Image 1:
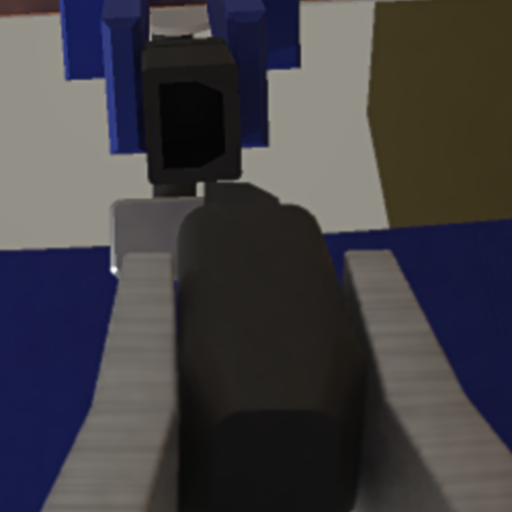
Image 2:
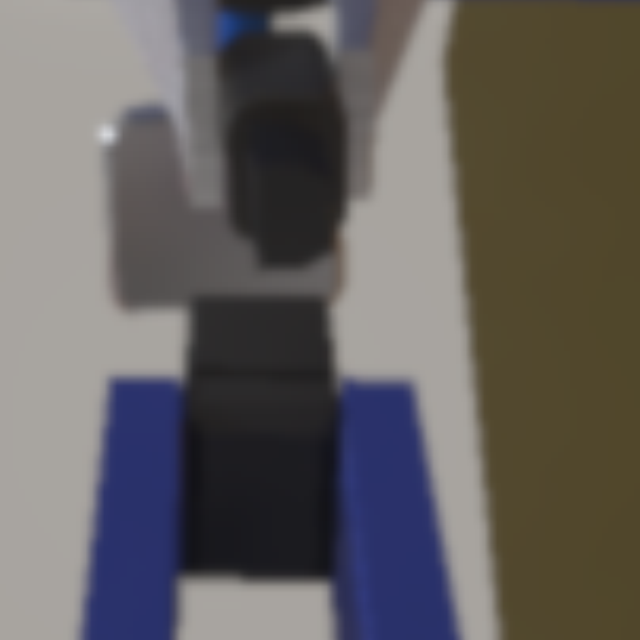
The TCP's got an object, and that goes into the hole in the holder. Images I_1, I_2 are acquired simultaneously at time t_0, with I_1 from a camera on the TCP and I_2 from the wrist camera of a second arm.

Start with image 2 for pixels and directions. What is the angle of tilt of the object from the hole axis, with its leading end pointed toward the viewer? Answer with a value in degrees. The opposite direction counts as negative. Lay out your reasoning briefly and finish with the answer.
Leading end at (294, 219)
50 mm back along its center line: (274, 94)
If it were straight, that would be at (285, 104)
The difference has a component of 10.4 px toward the viewer
At about 7.27 px/mm, that's 10.4 / 7.27 = 1.4 mm
Its rear end leans asin(1.4 / 50) = 2° that way, so its leading end points away from the viewer
Final answer: -2
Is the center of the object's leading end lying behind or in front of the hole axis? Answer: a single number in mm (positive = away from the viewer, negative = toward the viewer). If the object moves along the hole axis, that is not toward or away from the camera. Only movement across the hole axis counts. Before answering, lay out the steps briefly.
Leading end at (294, 219), hole at (257, 376)
Gap along the axis ≈ 29.6 mm
Pushed straight in, it lands at (302, 316)
Its miss has a component of 57.3 px toward the viewer
Scale that way ≈ 9.69 px/mm
Offset = 57.3 / 9.69 = 5.9 mm
Final answer: -5.9
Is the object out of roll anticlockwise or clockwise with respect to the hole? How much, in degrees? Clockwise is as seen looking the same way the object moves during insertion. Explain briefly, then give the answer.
Across its leading end, its midline runs from (255, 221) to (334, 217)
Matched to the hole, that would run from (255, 219) to (334, 219)
So it's rolled about 3° clockwise
Final answer: clockwise, 3 degrees
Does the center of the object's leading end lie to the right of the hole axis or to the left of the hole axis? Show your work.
Leading end at (294, 219), hole at (257, 376)
Gap along the axis ≈ 29.6 mm
Pushed straight in, it lands at (302, 316)
Its miss has a component of 47.3 px to the right
Scale that way ≈ 10.57 px/mm
Offset = 47.3 / 10.57 = 4.5 mm
Final answer: right
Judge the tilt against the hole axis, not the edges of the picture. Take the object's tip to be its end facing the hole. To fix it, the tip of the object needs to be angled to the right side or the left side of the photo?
It needs to be angled to the left side.
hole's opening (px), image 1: (192, 125)
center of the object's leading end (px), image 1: (240, 231)
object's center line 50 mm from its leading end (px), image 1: (270, 449)
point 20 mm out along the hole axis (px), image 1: (199, 161)
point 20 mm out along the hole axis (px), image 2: (256, 302)
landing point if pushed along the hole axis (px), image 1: (223, 166)
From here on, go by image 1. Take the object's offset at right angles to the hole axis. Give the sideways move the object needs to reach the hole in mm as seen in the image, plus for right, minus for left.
-4.4 mm
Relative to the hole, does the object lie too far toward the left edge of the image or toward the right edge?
It lies too far toward the right edge.
